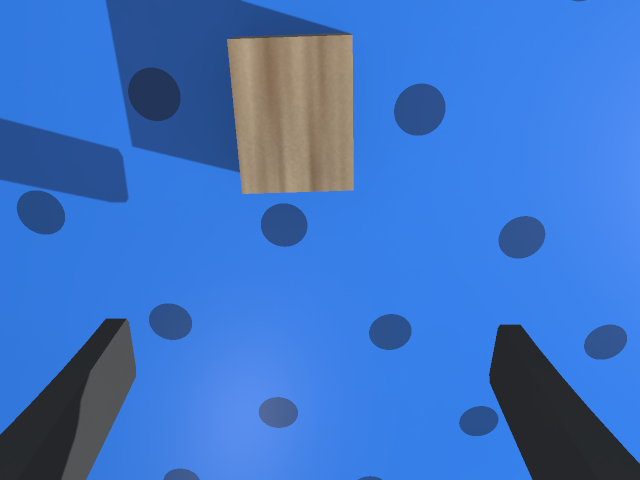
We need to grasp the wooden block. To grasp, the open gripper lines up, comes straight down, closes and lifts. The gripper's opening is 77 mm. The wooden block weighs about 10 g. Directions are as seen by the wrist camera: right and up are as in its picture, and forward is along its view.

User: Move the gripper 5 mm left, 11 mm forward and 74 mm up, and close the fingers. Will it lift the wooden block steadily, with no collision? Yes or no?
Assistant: Yes

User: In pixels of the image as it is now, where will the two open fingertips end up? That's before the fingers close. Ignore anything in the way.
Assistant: (129, 20) and (457, 26)

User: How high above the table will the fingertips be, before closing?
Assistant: 10 mm

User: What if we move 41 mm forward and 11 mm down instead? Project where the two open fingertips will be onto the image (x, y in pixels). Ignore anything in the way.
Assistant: (183, 352) and (445, 356)

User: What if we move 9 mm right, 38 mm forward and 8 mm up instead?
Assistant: (212, 289) and (479, 294)

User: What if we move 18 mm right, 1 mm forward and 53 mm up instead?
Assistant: (216, 97) and (572, 104)

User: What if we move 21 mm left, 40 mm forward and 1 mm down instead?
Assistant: (110, 320) and (374, 324)

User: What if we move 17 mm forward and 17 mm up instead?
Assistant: (157, 261) and (470, 266)

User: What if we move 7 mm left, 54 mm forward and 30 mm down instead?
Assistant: (173, 403) and (414, 407)
